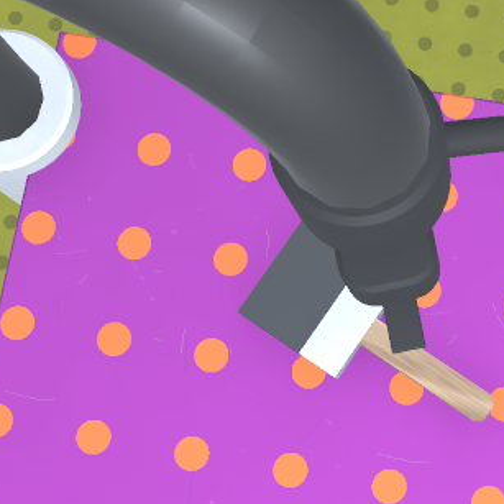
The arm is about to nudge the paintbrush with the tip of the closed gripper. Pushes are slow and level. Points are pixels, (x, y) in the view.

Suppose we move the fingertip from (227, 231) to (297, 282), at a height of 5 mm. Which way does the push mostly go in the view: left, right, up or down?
right

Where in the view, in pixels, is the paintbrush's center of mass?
(353, 321)

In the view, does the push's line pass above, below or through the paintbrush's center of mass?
Through it

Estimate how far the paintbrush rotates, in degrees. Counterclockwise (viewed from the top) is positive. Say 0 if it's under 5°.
0
